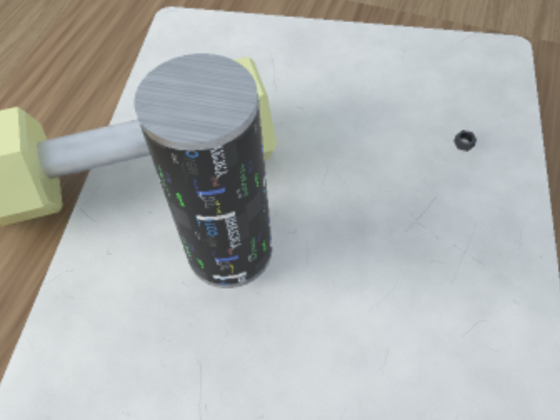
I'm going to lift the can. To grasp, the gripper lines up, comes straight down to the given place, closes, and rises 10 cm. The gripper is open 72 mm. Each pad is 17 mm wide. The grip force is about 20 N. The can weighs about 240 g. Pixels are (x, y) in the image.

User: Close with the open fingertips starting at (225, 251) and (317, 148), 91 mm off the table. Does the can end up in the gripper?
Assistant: No.
